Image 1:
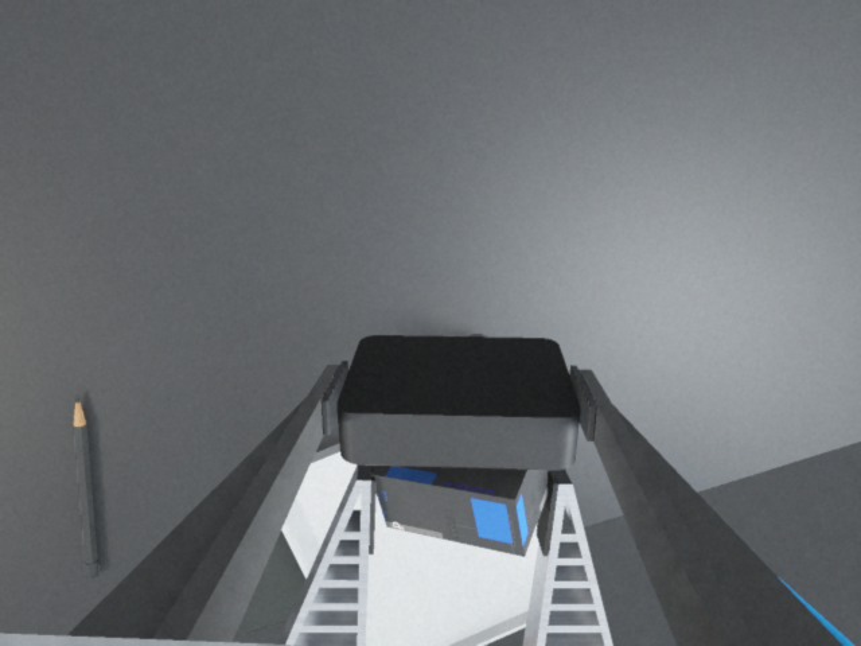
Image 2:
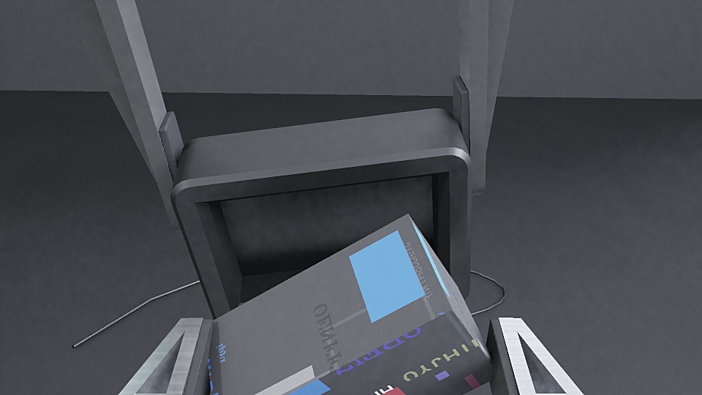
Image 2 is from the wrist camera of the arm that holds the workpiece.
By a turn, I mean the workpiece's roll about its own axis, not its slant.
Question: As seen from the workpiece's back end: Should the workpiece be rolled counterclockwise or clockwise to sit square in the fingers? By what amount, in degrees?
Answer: 27° clockwise

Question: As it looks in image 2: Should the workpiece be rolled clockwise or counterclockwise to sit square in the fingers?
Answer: Clockwise

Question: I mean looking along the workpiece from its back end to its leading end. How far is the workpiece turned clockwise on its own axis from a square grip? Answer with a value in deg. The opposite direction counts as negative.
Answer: -27

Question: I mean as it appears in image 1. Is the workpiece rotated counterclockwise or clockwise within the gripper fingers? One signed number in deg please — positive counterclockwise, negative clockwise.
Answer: -27
